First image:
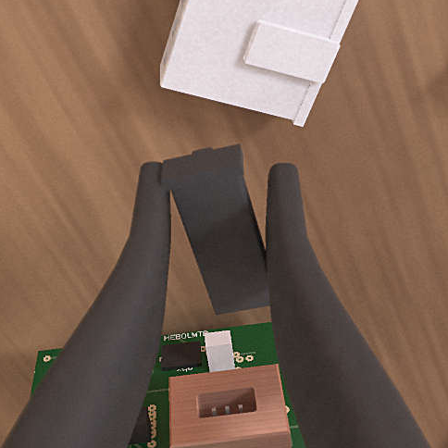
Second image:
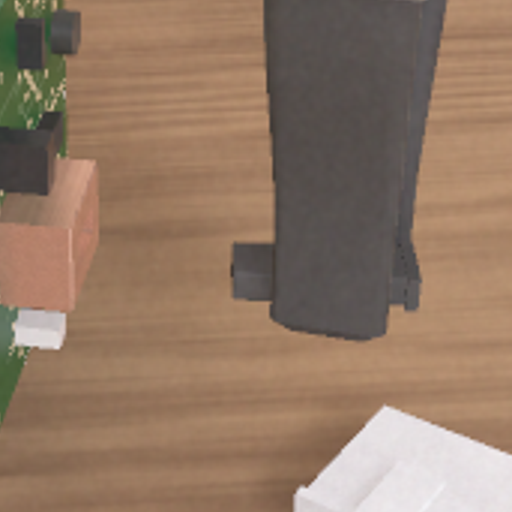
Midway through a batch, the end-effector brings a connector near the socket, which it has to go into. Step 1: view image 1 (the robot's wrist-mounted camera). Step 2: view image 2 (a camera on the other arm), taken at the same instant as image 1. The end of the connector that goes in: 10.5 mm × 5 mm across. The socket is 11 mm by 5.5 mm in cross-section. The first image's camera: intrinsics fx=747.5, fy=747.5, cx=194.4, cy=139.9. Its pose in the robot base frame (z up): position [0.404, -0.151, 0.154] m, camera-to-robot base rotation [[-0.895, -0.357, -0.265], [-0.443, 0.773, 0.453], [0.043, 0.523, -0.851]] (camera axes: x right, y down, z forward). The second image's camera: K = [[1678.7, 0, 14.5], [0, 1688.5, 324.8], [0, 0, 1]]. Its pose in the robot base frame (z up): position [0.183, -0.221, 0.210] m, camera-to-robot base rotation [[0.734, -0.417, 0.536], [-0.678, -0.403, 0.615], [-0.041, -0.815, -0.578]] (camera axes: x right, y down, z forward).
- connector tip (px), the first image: (246, 300)
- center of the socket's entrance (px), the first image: (226, 402)
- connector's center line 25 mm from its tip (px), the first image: (206, 180)
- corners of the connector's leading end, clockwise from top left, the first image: (215, 295), (276, 284), (278, 305), (215, 316)
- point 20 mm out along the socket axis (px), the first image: (213, 325)
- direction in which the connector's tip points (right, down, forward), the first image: [0.27, 0.83, 0.50]
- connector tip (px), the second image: (232, 270)
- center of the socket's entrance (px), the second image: (85, 235)
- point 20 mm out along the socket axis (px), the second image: (207, 247)
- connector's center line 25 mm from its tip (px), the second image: (393, 276)
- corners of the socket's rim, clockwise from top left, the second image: (92, 204), (92, 232), (79, 268), (78, 239)
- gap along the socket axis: 25 mm
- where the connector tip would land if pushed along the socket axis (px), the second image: (78, 255)
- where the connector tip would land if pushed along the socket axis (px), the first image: (258, 398)
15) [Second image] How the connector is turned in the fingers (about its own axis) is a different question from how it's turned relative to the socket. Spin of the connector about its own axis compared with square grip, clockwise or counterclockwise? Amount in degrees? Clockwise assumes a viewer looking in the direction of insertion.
clockwise, 0.2 degrees
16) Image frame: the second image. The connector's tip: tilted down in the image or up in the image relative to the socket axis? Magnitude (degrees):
down, 3.5 degrees
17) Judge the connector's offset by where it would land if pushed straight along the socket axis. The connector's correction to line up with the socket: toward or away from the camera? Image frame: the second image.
Away
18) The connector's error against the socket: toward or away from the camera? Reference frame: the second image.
Toward
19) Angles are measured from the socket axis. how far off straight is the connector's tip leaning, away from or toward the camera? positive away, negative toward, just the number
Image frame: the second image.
-7.6°
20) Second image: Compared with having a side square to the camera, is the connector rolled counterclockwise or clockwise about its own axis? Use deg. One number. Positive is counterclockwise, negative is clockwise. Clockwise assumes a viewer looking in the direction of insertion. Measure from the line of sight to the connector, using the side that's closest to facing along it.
29.2
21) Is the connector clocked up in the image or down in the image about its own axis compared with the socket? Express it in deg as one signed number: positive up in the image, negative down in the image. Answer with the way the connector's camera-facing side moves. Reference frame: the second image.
4.3
